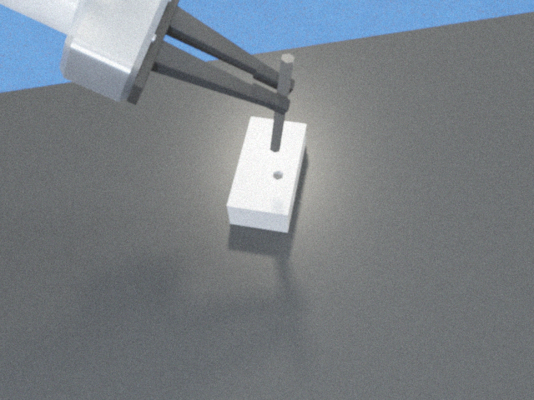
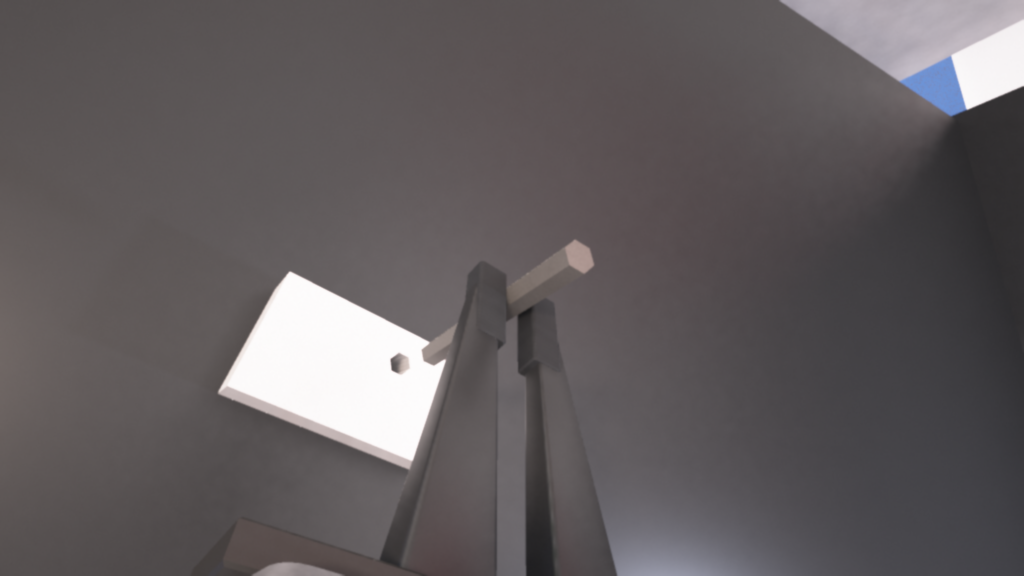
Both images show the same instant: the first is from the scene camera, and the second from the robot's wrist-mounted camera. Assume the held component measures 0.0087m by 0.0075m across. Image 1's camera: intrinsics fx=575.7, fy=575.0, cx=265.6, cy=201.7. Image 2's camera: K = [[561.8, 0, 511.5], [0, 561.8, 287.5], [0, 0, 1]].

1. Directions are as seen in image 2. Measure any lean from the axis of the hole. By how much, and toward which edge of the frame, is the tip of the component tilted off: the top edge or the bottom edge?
7° toward the bottom edge
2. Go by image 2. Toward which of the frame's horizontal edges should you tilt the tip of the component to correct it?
Toward the top edge
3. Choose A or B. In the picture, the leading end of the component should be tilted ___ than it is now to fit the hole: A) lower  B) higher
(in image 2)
B
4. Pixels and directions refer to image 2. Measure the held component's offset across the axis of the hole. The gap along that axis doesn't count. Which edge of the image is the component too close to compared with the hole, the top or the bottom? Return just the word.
bottom
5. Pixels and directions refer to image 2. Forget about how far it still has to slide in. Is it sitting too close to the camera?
Yes
